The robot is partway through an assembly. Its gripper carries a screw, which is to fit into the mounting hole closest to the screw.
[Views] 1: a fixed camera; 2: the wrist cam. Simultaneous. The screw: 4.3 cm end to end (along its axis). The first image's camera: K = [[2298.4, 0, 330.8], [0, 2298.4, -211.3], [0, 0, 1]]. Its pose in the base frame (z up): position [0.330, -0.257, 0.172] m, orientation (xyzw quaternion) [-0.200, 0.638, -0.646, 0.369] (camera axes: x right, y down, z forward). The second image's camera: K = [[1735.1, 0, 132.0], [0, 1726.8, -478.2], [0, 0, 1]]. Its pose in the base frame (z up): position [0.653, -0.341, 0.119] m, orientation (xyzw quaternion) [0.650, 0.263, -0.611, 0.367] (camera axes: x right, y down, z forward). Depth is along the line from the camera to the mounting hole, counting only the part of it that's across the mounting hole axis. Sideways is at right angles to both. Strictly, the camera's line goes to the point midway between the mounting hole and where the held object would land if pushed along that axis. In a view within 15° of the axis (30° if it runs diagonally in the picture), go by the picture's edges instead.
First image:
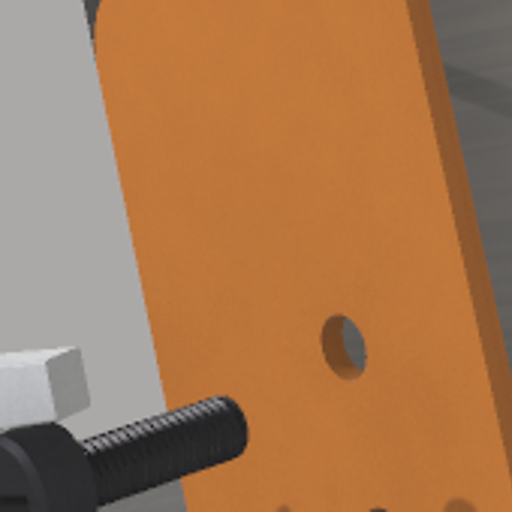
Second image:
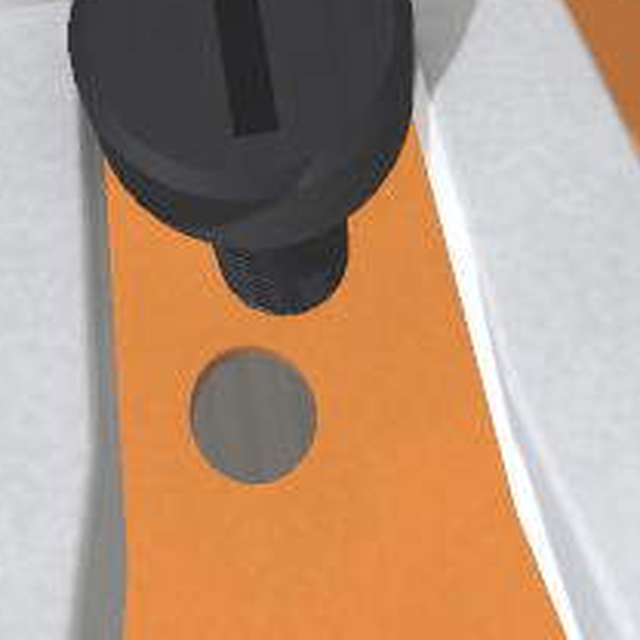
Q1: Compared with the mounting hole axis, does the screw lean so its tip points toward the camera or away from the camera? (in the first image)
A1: Away
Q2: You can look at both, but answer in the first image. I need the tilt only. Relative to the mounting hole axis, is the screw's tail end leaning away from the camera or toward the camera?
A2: Toward
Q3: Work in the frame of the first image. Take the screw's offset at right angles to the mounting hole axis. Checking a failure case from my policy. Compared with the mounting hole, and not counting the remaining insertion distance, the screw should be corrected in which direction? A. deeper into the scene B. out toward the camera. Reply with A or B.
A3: A
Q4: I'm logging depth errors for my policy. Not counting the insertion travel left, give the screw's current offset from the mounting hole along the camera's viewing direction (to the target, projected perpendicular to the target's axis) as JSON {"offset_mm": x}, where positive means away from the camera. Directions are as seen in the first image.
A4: {"offset_mm": -4.5}
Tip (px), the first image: (228, 426)
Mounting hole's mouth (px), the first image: (343, 347)
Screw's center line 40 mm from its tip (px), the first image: (18, 498)
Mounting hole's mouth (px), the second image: (253, 412)
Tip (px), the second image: (283, 247)
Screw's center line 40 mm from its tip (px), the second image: (241, 37)
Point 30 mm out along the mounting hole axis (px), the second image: (231, 337)
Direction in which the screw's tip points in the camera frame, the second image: [0.13, 0.62, 0.77]
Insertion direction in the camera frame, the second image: [0.11, 0.59, 0.80]
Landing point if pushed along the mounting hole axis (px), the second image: (296, 336)
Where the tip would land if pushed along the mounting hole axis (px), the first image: (371, 375)
